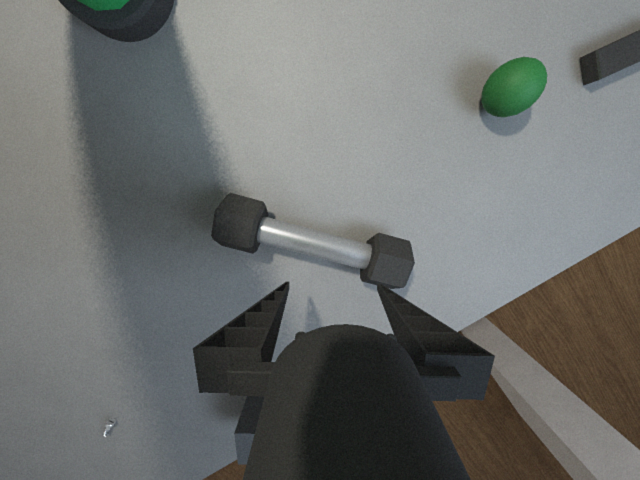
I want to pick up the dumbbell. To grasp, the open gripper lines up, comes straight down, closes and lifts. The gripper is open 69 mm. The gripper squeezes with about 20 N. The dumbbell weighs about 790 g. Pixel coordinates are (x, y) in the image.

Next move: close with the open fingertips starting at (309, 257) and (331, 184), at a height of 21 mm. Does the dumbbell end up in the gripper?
Yes
